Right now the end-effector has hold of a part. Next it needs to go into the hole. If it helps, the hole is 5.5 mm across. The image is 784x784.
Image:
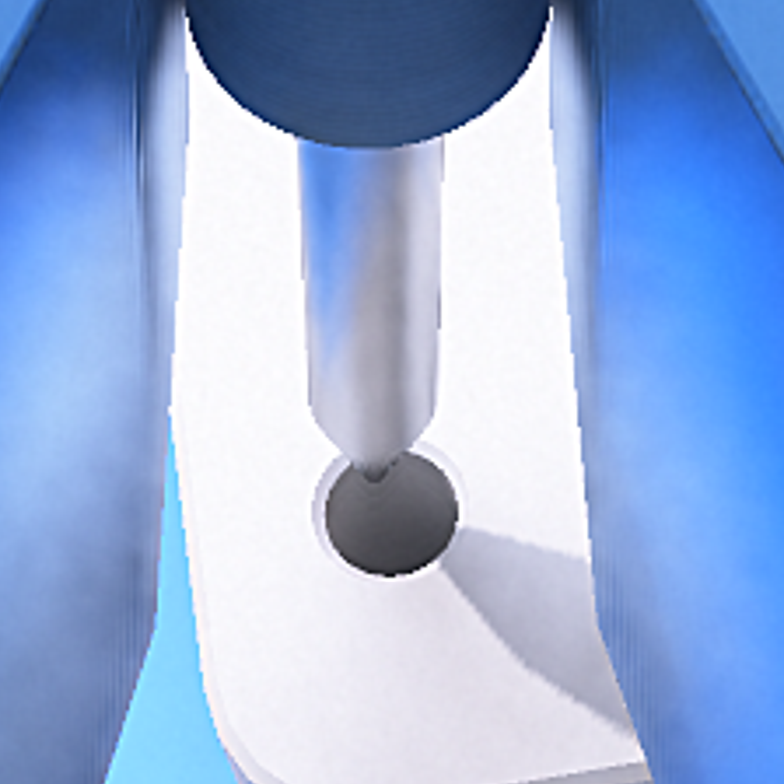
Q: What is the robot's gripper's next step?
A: Swing the part's upper end 5.4° left, pivoting on its leading end. Move the part 0.7 mm to the near side. Then guide it straight in.
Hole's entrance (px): (390, 508)
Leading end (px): (374, 474)
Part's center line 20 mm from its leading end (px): (371, 243)
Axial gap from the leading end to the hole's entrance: 2.0 mm
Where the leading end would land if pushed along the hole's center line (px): (378, 494)
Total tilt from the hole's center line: 5.4°
